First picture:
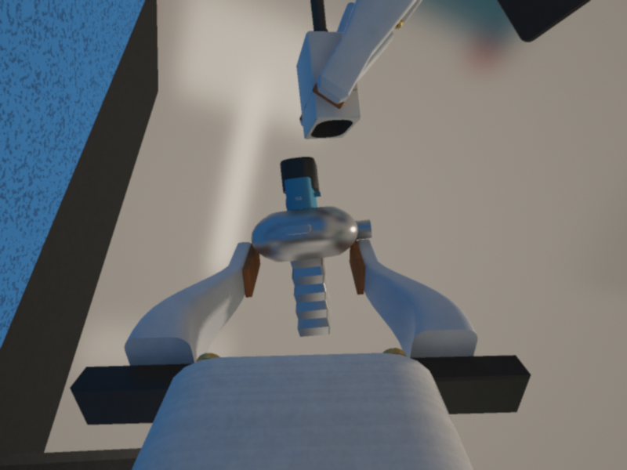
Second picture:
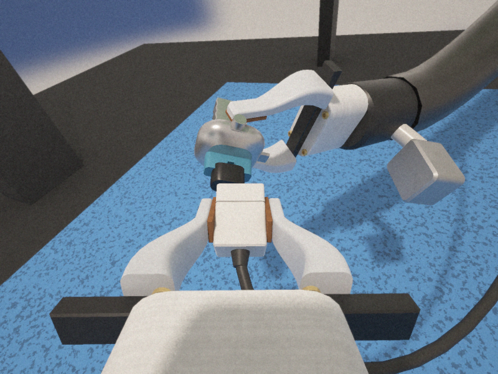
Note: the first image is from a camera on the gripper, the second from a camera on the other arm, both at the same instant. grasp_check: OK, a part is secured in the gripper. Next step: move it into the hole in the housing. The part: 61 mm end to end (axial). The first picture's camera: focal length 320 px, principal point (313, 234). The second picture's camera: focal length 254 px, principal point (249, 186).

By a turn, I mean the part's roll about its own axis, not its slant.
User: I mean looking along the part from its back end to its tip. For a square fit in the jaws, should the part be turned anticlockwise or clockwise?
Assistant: Clockwise
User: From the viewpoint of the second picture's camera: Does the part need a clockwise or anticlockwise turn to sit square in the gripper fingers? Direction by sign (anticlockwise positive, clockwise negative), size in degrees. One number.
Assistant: +5.8
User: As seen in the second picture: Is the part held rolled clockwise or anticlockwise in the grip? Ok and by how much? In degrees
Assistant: Clockwise, 5.8 degrees
